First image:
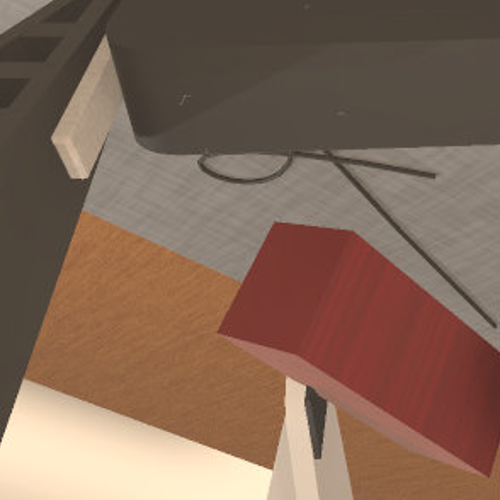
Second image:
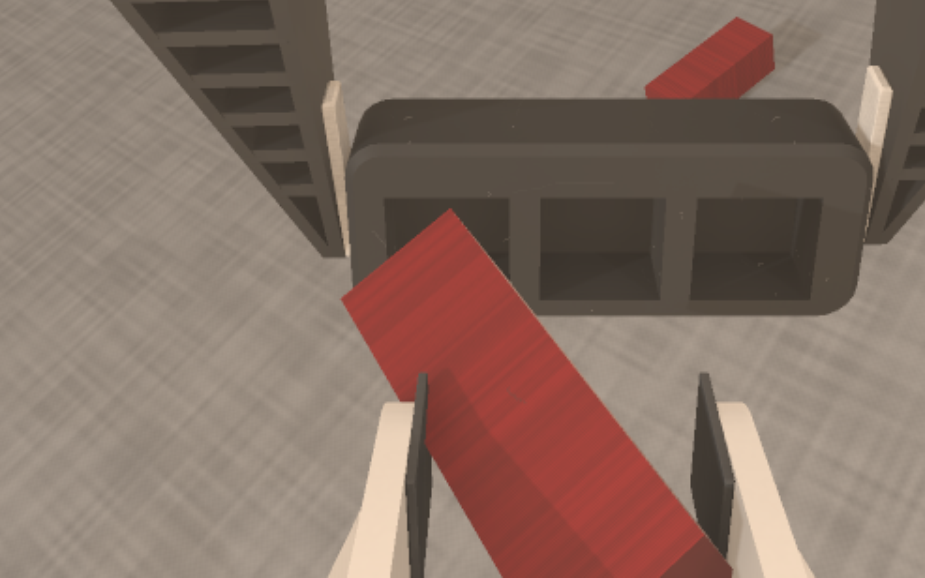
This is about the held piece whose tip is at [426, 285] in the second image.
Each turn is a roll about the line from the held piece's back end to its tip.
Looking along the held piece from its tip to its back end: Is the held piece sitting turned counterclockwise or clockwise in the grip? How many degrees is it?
26° clockwise

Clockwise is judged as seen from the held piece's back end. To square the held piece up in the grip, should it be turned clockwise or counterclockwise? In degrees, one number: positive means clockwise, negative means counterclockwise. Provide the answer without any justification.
26

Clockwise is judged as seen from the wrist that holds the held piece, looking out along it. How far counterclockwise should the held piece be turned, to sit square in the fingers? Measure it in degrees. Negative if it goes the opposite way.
-26

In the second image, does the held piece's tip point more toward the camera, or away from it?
Away

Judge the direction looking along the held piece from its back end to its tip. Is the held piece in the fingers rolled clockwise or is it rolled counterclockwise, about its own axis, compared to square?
Counterclockwise
